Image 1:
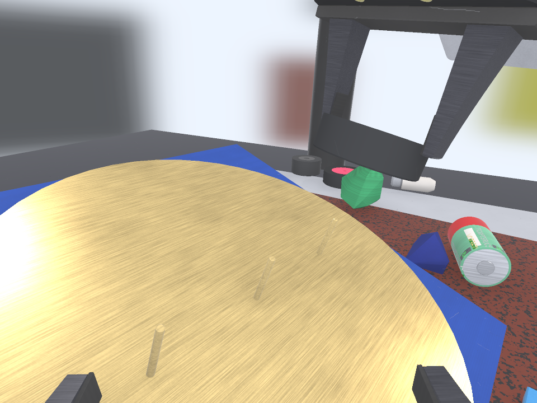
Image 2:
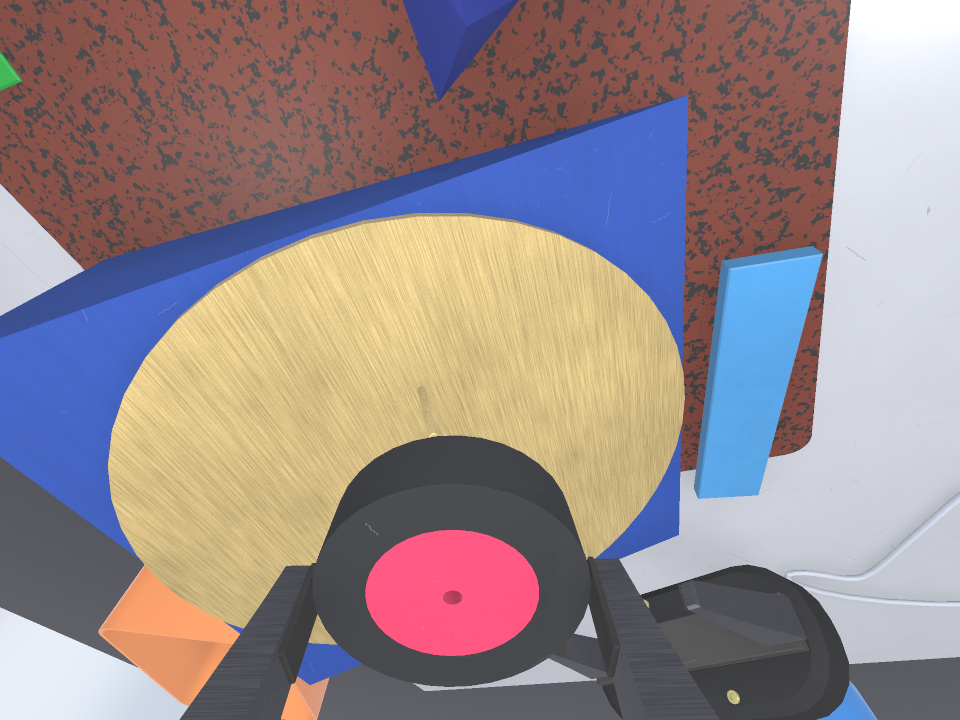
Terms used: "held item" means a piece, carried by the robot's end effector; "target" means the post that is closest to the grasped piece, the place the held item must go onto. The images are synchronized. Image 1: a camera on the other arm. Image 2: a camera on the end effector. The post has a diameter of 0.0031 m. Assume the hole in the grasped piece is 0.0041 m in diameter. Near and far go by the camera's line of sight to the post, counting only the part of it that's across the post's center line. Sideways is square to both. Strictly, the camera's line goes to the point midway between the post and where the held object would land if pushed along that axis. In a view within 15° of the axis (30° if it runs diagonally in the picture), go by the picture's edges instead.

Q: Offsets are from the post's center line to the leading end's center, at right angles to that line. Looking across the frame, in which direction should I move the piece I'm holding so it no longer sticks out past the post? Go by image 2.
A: To the right.
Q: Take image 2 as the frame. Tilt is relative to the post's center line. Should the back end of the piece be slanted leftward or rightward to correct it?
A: It should be slanted rightward.
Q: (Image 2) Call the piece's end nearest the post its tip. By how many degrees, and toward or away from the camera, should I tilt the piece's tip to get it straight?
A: 12 degrees, toward the camera.
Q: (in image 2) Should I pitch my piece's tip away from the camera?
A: No.
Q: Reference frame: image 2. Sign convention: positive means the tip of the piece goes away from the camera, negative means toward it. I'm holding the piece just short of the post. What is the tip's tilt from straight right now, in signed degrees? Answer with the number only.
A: 12
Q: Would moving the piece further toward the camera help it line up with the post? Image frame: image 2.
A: No
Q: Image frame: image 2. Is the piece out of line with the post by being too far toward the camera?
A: Yes
